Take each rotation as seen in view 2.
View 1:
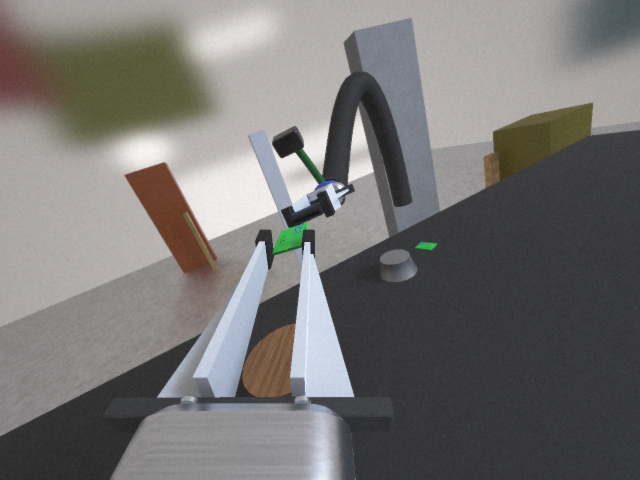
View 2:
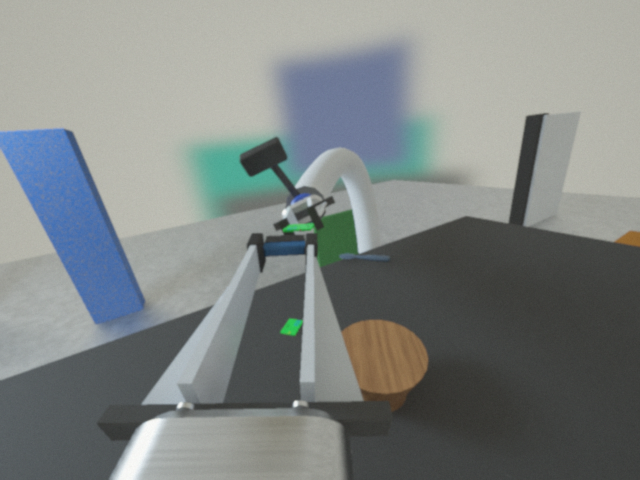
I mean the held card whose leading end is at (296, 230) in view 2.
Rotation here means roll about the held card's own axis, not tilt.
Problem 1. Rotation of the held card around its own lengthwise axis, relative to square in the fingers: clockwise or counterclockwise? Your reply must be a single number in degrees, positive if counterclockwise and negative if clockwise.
-23
